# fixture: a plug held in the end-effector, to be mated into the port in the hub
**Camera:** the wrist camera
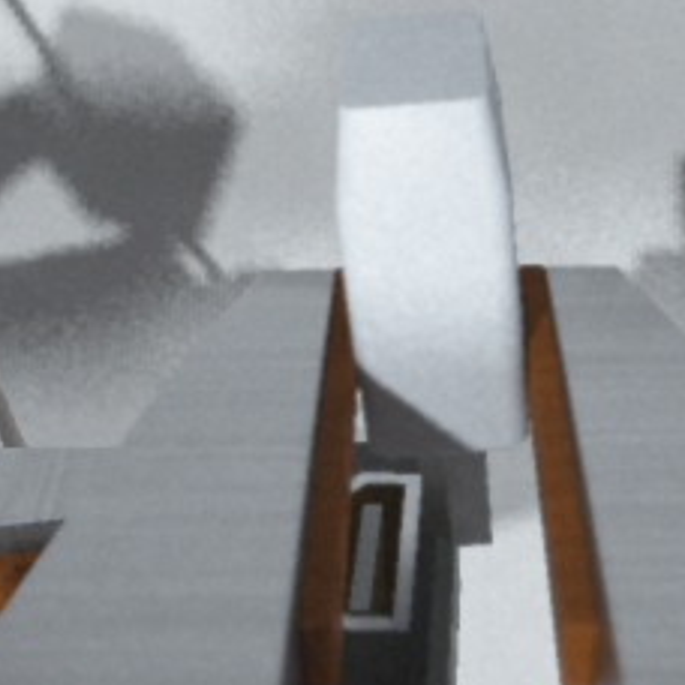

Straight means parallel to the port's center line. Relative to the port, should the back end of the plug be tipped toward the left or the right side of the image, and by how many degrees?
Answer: Toward the right side, 4 degrees
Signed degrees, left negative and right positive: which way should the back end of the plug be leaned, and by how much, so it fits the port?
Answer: +4°
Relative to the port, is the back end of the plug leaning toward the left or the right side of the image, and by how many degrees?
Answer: Toward the left side, 4 degrees
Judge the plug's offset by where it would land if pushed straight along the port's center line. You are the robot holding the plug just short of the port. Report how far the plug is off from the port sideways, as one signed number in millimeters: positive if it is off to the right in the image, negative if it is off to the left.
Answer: +6.6 mm
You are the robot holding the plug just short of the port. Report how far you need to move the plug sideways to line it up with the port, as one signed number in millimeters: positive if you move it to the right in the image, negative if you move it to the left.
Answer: -6.6 mm
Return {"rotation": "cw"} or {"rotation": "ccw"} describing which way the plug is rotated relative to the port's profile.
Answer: {"rotation": "ccw"}
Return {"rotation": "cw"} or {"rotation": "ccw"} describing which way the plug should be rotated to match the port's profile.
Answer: {"rotation": "cw"}
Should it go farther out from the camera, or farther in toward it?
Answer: Farther in toward the camera, 3.4 mm.
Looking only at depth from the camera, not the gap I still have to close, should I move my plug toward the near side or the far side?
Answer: Toward the near side.
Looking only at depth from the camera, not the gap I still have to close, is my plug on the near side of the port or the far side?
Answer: It's on the far side.
